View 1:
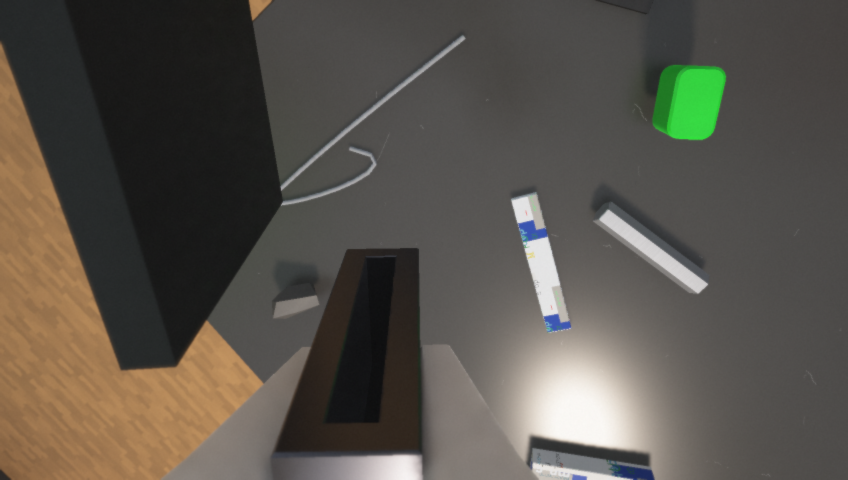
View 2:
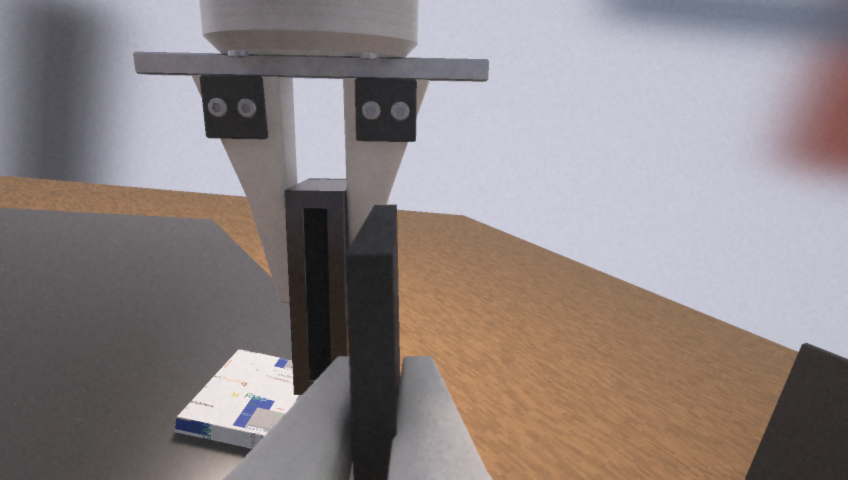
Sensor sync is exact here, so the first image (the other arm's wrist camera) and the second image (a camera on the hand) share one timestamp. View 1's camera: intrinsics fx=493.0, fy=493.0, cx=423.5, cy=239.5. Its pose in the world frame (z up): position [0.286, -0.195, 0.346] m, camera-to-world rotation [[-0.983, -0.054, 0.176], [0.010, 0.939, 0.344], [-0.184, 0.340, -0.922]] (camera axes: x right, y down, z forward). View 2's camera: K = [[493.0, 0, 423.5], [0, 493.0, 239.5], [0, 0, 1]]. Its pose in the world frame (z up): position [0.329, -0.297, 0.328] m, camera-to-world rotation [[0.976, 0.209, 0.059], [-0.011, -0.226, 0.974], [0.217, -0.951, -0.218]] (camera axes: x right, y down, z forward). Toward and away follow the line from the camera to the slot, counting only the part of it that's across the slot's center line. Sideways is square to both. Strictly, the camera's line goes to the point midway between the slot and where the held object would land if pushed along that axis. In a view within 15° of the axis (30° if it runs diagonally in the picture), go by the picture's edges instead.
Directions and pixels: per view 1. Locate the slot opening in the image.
x=370, y=314
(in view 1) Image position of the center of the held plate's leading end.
x=227, y=260
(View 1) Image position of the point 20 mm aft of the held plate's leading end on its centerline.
x=199, y=138
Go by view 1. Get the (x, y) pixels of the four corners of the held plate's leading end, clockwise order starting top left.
x=254, y=204, x=283, y=202, x=177, y=368, x=121, y=371
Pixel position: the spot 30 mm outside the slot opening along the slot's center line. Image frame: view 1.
x=361, y=146
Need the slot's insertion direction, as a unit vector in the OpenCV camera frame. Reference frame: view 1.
[0.01, 0.94, 0.34]
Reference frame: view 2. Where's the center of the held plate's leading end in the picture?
x=387, y=302
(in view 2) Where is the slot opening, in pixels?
x=317, y=298
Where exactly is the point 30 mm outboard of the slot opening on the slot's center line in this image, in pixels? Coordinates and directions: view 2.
x=293, y=339
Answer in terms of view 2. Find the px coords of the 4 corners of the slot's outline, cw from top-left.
x=303, y=208, x=326, y=209, x=330, y=380, x=309, y=380
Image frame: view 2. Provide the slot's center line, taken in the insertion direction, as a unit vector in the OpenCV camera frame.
[-0.01, -0.23, 0.97]
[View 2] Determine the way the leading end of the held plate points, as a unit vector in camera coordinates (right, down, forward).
[-0.05, -0.16, 0.99]
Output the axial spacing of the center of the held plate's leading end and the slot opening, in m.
0.012
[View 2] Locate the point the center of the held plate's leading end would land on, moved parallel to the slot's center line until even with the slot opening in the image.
x=390, y=288
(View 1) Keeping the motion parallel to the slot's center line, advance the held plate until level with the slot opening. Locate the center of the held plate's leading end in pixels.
x=238, y=327
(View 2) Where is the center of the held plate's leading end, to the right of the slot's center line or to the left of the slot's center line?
Right
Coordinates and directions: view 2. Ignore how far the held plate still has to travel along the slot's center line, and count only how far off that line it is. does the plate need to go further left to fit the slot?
yes
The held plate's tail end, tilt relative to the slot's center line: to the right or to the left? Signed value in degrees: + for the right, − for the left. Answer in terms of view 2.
0
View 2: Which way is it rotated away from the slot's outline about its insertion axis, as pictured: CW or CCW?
CCW
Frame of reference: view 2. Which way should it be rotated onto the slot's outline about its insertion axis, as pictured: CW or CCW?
CW
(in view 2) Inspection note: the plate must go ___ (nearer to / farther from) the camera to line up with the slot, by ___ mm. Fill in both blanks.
Farther from, 11 mm
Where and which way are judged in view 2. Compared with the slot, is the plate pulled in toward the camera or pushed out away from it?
Pulled in
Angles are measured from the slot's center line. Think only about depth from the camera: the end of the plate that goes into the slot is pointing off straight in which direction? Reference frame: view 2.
Away from the camera
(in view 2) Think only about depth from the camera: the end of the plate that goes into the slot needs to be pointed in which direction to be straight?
Toward the camera
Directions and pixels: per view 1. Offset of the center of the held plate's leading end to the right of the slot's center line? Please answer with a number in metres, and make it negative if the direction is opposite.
-0.023
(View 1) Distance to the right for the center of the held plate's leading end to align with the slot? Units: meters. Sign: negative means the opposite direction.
+0.023
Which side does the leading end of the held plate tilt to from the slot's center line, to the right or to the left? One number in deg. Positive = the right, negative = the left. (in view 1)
+3
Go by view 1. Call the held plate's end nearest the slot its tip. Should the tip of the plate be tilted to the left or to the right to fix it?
The tip should be tilted to the left.
